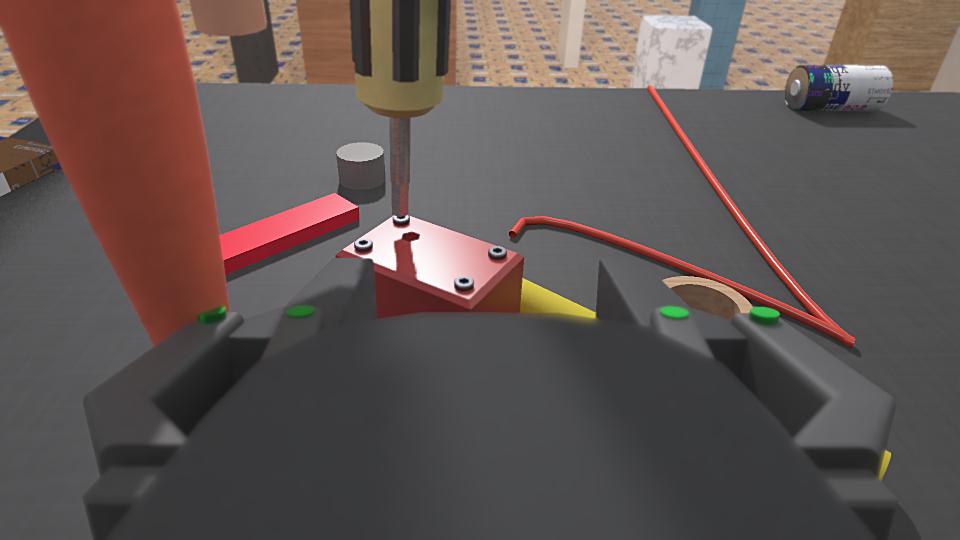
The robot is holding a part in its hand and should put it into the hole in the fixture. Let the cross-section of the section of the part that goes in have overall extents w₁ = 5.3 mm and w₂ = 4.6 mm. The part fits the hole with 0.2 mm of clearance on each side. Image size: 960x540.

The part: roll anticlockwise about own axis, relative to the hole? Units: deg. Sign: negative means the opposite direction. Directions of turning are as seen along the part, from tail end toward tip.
7

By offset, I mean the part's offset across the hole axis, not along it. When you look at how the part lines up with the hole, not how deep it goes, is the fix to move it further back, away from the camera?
No

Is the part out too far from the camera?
Yes

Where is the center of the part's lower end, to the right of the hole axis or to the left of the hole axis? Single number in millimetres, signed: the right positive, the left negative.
-2.6

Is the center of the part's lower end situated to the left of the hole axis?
yes

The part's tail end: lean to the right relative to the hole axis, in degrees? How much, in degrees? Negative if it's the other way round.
3

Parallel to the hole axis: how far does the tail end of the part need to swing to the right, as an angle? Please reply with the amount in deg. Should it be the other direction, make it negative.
-3

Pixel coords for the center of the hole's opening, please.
(410, 236)

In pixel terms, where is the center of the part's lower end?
(400, 213)

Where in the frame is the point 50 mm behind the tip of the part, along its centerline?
(399, 26)

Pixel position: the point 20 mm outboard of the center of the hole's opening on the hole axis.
(408, 171)

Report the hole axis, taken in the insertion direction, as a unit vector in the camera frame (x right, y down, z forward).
[-0.03, 0.82, 0.57]

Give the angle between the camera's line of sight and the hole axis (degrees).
59°

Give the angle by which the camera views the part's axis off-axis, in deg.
61°

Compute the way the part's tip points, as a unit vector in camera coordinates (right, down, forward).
[-0.07, 0.82, 0.56]

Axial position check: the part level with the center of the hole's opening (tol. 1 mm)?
no

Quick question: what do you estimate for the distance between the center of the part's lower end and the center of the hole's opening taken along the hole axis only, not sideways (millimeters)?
5.5 mm

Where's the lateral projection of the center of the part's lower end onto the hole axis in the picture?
(410, 219)

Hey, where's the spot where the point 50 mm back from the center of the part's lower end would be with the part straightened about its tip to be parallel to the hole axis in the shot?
(390, 25)

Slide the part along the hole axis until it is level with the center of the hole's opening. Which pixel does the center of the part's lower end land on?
(401, 230)
